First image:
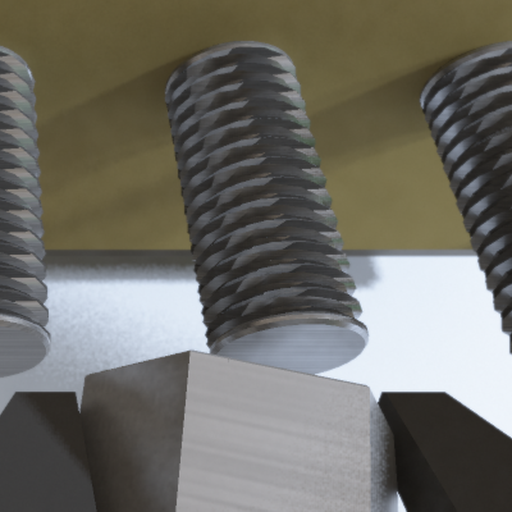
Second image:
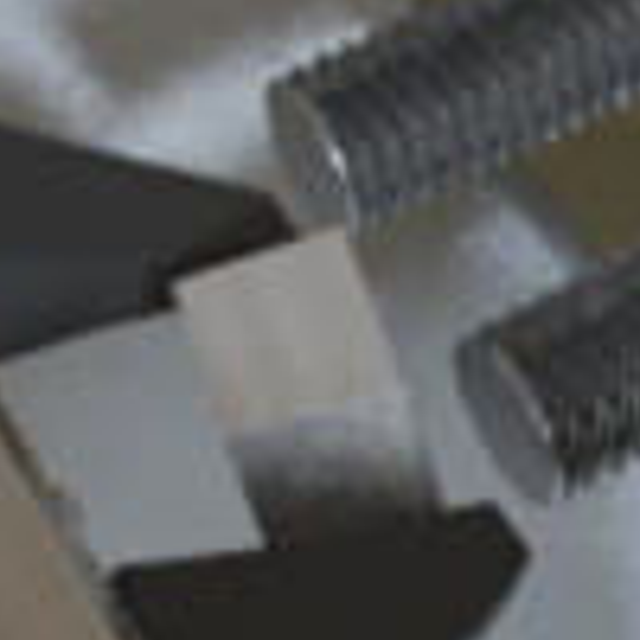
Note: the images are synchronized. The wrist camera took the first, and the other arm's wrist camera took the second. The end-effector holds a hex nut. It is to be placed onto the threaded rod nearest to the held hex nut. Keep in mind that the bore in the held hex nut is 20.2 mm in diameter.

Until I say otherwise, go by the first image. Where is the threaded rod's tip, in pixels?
[288, 354]

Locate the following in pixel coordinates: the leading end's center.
[238, 405]

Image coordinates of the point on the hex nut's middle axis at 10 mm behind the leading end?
[232, 490]

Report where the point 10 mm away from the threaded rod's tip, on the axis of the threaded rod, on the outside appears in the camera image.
[306, 432]

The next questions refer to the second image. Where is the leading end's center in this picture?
[395, 391]

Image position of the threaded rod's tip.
[500, 424]

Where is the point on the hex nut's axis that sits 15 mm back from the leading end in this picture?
[250, 442]

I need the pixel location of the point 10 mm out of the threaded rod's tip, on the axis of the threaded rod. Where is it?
[412, 471]

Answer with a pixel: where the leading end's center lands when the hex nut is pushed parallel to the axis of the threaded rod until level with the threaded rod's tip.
[457, 359]

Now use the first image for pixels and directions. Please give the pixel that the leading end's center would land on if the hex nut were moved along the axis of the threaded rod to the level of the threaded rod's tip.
[227, 349]

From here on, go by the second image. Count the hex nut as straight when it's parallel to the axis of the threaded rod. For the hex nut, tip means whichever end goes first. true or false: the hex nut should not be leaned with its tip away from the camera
false

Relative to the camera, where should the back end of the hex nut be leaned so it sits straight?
Toward the camera

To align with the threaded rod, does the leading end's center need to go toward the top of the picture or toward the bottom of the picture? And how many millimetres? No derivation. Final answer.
down, 8 mm

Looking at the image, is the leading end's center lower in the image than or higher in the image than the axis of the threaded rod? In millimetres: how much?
higher, 8 mm

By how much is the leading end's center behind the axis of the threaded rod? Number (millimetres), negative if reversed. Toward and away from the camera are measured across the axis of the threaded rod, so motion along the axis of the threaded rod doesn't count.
+3

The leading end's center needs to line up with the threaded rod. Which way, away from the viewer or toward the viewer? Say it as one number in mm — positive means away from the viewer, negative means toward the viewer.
-3
